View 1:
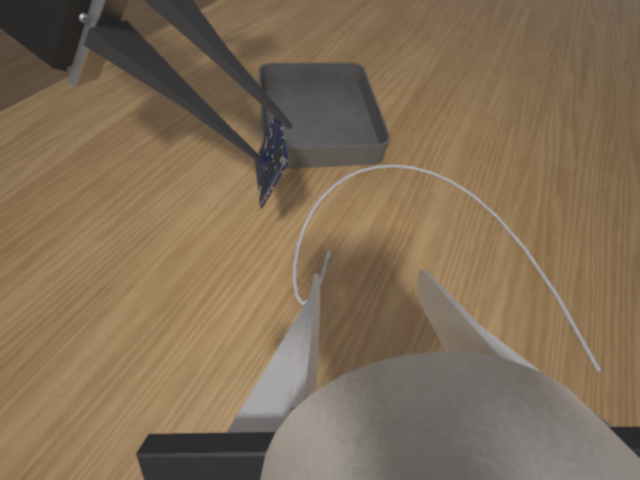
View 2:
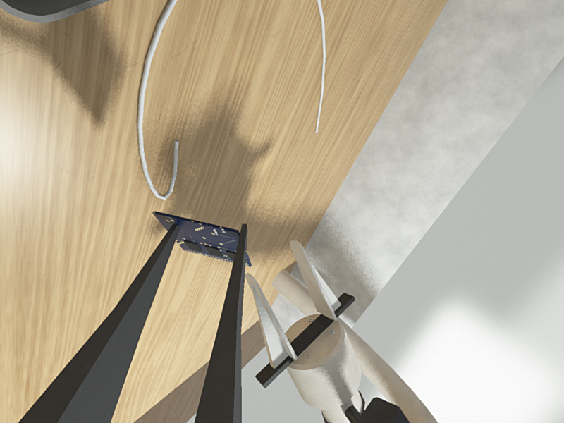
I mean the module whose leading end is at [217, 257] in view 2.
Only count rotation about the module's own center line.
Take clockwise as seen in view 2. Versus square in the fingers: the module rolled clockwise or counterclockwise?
clockwise
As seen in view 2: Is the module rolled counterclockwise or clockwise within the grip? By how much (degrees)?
clockwise, 15 deg
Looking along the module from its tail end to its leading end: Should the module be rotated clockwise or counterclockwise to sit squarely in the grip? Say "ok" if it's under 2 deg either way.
counterclockwise
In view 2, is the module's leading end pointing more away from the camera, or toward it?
away
